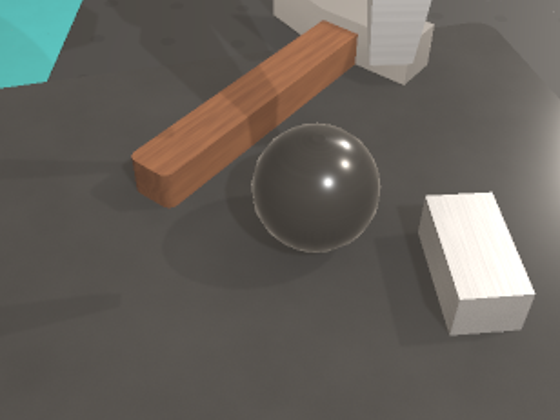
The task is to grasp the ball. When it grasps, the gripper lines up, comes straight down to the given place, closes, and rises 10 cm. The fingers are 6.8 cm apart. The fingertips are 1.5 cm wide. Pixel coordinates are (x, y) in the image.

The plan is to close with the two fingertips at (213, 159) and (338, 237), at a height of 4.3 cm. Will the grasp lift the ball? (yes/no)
no
